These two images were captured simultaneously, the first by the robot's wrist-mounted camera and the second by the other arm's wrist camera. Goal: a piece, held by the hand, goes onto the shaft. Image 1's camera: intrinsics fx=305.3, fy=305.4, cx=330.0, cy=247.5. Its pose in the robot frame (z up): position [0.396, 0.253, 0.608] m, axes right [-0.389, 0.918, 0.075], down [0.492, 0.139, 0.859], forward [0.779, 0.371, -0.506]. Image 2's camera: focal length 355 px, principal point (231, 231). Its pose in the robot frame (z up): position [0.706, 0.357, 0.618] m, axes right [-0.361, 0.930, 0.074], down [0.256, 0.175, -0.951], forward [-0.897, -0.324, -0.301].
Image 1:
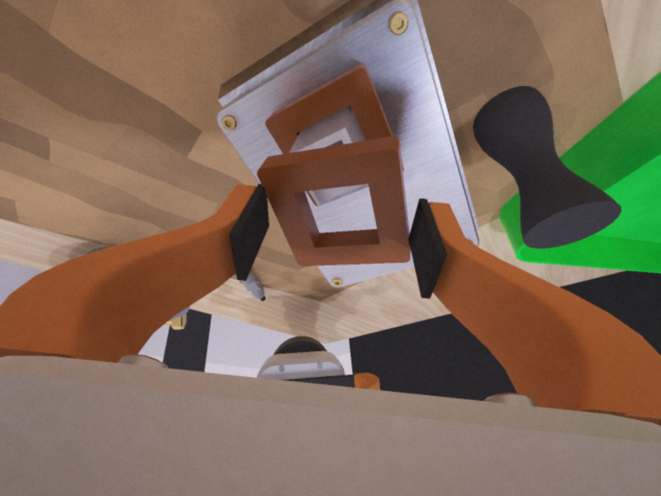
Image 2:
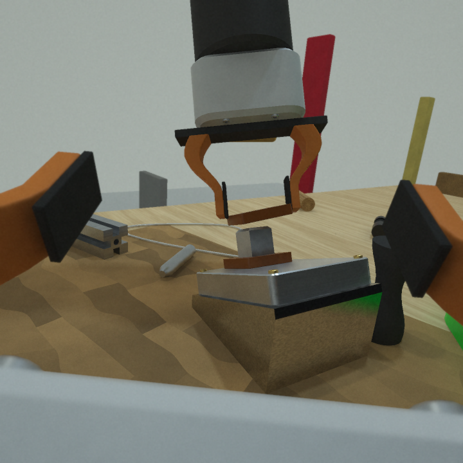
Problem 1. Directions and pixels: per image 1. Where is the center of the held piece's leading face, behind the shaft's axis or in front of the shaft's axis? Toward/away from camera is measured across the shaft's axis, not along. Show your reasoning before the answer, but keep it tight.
Image 1: leading end at (342, 204), shaft at (329, 173)
Image 2: leading end at (259, 220), shaft at (252, 228)
Let g be the gap along the axis, d the offset away from image 1's camera, and s the offset to the right in image 1
s ≈ 5.7 mm
In image 1 it looks 8.0 mm out along the axis: 0.45 g + 0.89 d - 0.06 s = 8.0
In image 2 it looks 5.3 mm out along the axis: 1.0 g + 0.04 d = 5.3
Solving: g = 5.0 mm, d = 6.8 mm
=> behind

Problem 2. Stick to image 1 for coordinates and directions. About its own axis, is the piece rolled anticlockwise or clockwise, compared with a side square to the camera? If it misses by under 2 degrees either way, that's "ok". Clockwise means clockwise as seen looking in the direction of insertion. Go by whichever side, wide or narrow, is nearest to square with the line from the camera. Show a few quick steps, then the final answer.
Across its leading end, its midline runs from (286, 210) to (406, 198)
Square to the camera, that would run from (282, 187) to (402, 221)
So it's rolled about 26° anticlockwise
=> anticlockwise

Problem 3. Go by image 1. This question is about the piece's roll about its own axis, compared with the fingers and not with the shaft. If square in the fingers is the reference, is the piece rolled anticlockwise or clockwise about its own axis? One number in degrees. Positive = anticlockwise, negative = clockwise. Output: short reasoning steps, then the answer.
Across its leading end, its midline runs from (286, 210) to (406, 198)
Square in the fingers, that would run from (282, 195) to (404, 214)
So it's rolled about 18° anticlockwise
=> 18

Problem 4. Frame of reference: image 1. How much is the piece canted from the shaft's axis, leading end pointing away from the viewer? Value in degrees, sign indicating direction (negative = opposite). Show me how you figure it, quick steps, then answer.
If it were straight, the piece would be seen about 32° from end-on
It's seen about 37° from end-on
Its rear end leans 37 - 32 = 5° away from the viewer, so its leading end points toward the viewer
=> -5

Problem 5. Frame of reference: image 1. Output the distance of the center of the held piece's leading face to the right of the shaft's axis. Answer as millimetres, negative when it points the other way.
5.7

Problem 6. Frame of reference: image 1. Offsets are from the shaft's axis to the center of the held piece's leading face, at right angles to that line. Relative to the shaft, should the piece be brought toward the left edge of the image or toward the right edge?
It should be brought toward the left edge.

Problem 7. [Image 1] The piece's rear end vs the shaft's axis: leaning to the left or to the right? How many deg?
left, 4 degrees

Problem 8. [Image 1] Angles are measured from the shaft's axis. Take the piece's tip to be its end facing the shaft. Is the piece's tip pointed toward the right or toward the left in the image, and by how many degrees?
Toward the right, 4°

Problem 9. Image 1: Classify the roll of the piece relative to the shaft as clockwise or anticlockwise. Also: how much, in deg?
clockwise, 14 degrees

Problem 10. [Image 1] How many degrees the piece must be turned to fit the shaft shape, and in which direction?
14° counterclockwise

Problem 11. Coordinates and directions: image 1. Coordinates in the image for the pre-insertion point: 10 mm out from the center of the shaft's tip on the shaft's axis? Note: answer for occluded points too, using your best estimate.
(325, 189)

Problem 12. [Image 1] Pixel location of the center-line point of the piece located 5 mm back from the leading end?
(339, 214)

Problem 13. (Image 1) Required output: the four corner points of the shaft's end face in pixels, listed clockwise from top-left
(294, 161), (341, 139), (363, 185), (319, 202)

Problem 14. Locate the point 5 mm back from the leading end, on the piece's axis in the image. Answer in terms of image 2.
(257, 213)

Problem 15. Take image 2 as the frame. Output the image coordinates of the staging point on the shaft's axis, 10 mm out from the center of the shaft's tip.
(251, 214)

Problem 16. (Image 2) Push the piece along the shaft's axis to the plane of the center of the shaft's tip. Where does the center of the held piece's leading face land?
(259, 226)

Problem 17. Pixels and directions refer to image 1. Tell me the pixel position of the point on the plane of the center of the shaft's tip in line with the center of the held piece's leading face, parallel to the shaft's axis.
(343, 196)

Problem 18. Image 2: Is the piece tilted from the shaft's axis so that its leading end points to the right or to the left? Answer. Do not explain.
right

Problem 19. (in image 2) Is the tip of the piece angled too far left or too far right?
Too far right

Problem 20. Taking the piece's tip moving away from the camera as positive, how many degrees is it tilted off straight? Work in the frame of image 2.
5°

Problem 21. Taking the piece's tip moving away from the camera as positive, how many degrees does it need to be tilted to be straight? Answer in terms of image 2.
-5°
